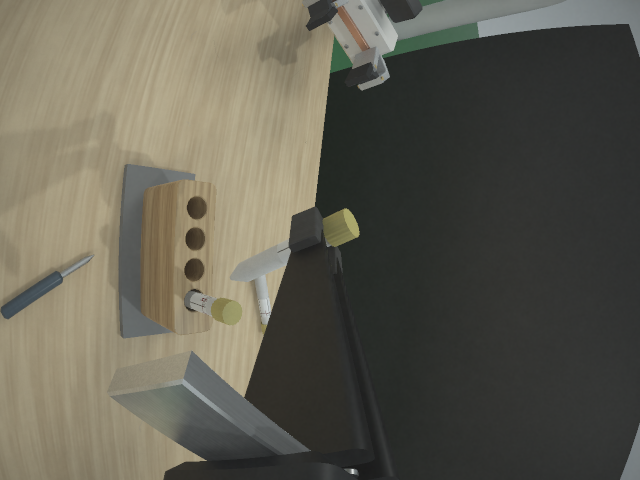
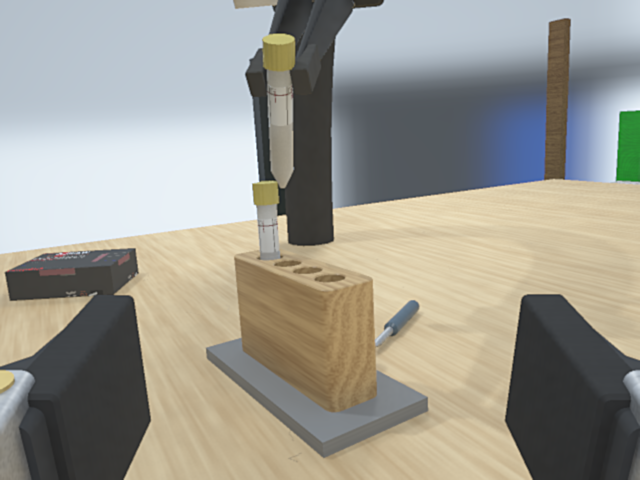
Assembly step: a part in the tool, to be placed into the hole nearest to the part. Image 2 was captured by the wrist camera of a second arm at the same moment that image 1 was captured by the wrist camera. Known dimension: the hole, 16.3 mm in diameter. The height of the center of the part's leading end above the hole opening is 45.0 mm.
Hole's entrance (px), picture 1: (194, 270)
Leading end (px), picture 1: (231, 278)
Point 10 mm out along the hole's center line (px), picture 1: (202, 271)
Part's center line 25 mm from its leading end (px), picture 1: (262, 263)
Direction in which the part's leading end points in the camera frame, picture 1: [-0.82, 0.37, 0.43]
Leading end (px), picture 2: (282, 186)
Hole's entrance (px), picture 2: (287, 262)
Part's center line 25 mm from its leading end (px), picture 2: (281, 147)
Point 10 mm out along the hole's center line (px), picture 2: (286, 246)
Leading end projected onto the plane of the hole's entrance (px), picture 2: (288, 262)
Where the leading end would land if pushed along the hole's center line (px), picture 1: (194, 270)

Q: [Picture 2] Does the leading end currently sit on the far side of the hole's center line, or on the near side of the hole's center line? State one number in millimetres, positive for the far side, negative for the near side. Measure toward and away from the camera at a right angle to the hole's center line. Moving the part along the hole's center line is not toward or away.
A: 0

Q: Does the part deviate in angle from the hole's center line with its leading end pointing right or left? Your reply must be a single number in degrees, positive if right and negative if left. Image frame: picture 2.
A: -2

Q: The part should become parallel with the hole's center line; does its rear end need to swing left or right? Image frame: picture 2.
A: Left

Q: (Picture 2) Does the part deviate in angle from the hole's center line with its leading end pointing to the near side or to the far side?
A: Far side

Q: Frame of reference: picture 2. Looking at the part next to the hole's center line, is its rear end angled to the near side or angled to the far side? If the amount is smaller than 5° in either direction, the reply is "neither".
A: Near side
